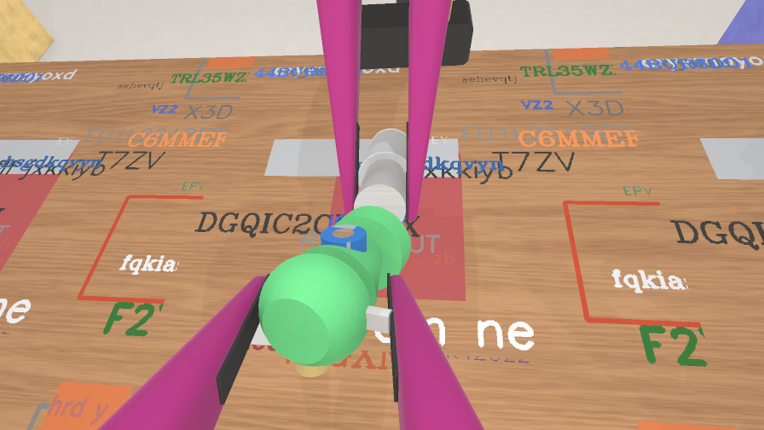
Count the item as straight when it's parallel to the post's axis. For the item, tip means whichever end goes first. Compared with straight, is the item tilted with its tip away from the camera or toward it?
It's tilted with its tip toward the camera.
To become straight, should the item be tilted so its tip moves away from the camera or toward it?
It should be tilted so its tip moves away from the camera.
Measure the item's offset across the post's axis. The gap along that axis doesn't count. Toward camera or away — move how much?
3.1 mm toward the camera.
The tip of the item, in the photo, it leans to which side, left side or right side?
right
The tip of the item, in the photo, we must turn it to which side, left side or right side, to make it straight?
left
